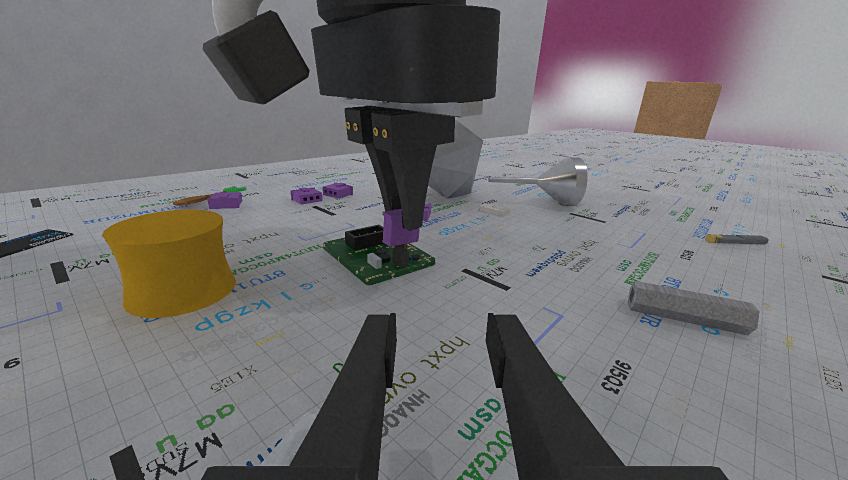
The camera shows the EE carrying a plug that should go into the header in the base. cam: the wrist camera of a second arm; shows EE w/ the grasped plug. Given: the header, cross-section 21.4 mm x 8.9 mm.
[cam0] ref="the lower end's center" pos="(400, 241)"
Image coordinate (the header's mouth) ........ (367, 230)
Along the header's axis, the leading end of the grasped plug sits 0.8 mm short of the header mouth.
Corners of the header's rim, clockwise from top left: (348, 231), (377, 225), (385, 229), (355, 236)
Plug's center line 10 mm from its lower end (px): (402, 226)
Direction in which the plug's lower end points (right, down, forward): [-0.09, 0.94, 0.34]
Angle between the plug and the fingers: 9°
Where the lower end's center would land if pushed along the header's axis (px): (400, 243)
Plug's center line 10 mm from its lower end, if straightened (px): (401, 226)
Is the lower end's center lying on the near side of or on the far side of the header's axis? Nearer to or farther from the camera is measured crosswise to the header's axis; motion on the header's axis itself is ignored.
Near side
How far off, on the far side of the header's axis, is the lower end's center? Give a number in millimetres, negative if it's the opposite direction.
-19.9
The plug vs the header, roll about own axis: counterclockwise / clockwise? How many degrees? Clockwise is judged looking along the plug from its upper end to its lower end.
0°
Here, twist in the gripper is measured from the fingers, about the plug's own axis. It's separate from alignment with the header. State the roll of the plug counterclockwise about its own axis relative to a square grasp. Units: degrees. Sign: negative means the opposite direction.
0
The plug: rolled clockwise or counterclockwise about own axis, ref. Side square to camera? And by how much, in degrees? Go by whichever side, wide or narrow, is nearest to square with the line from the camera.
36° counterclockwise
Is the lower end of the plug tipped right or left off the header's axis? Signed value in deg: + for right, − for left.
-3
